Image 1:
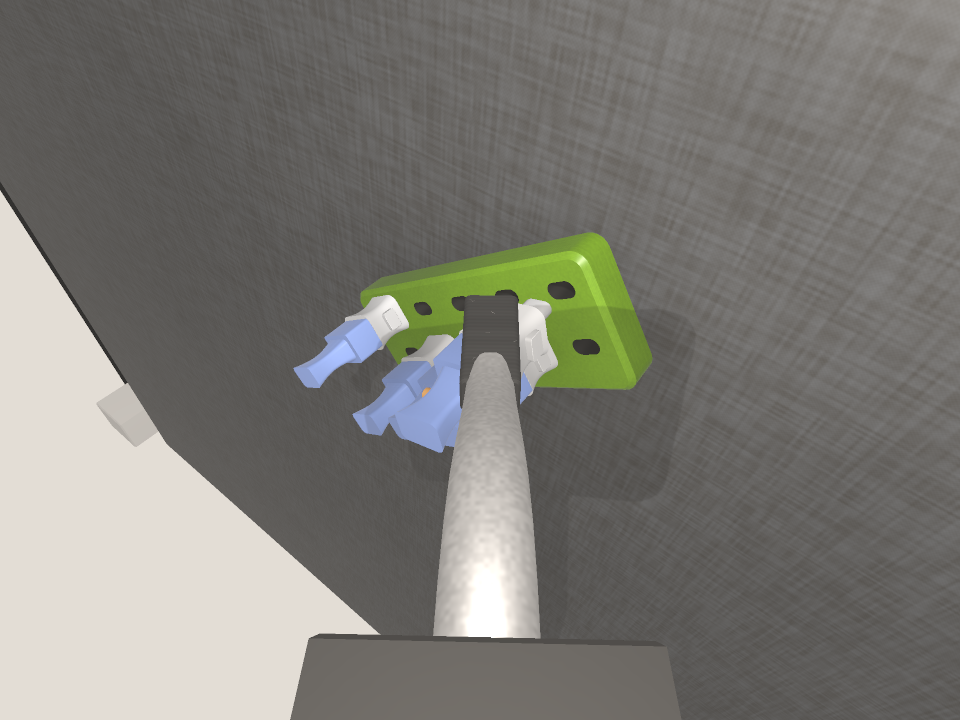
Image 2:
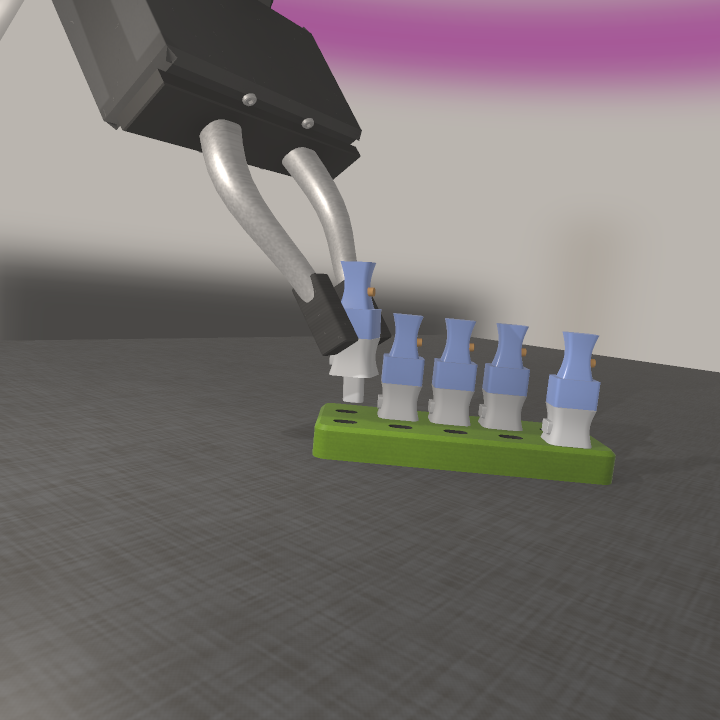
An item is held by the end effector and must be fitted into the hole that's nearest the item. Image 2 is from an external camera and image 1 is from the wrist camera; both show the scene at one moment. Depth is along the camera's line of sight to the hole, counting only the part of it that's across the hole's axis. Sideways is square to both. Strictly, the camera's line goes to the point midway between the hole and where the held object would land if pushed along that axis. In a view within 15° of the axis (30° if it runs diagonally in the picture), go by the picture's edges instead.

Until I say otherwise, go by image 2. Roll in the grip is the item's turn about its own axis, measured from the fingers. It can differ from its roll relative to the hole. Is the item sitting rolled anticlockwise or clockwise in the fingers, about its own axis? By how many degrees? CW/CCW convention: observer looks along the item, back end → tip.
Anticlockwise, 12 degrees
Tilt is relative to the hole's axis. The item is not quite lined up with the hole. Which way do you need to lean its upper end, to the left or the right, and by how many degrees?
To the right, 3°
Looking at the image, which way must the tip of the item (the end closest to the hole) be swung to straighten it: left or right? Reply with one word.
left
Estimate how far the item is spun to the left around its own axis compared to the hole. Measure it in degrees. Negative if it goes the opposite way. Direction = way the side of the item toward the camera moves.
20
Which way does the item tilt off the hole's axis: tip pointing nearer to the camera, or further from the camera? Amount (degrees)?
0 degrees
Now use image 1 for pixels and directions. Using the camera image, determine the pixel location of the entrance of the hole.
[561, 290]
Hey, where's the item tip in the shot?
[539, 306]
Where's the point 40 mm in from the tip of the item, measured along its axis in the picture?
[447, 402]
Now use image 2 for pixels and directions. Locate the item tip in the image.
[353, 401]
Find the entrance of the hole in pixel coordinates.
[345, 421]
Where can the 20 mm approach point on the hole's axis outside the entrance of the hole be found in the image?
[350, 367]
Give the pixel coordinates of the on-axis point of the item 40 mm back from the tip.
[357, 290]
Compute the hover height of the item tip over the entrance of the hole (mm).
7.7 mm
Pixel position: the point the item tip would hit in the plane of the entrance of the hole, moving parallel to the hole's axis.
[351, 422]
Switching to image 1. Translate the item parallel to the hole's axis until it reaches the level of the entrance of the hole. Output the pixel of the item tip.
[554, 291]
